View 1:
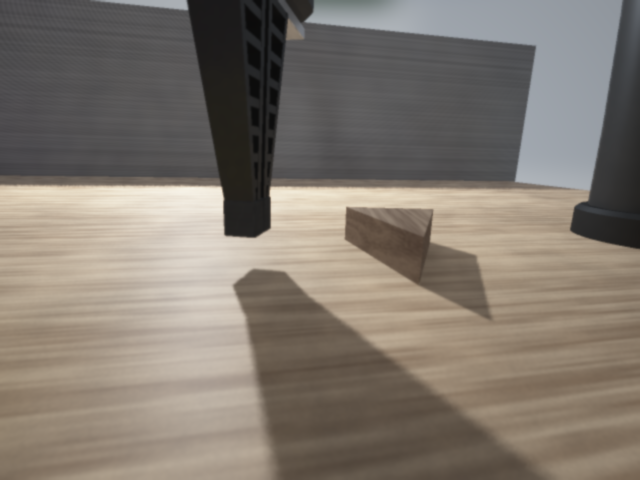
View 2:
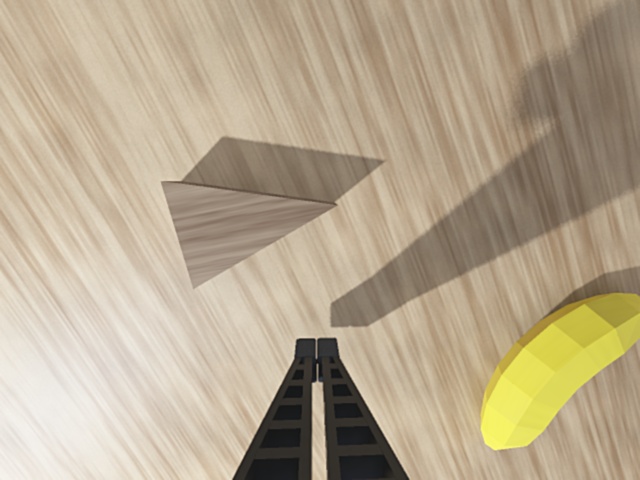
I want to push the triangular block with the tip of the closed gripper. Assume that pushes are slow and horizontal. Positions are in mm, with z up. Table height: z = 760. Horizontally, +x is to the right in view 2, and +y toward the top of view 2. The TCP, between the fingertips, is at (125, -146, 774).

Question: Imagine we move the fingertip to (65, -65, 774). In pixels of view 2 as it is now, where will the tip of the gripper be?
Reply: (187, 193)

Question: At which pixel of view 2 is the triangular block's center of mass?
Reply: (236, 223)

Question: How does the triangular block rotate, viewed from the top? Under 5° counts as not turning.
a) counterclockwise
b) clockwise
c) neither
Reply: b

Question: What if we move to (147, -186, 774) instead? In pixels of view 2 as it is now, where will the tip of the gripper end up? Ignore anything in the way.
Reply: (356, 414)

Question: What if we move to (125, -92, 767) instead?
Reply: (316, 245)

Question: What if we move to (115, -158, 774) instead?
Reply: (299, 370)

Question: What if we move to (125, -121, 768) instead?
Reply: (316, 300)

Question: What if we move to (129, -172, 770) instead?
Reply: (324, 386)
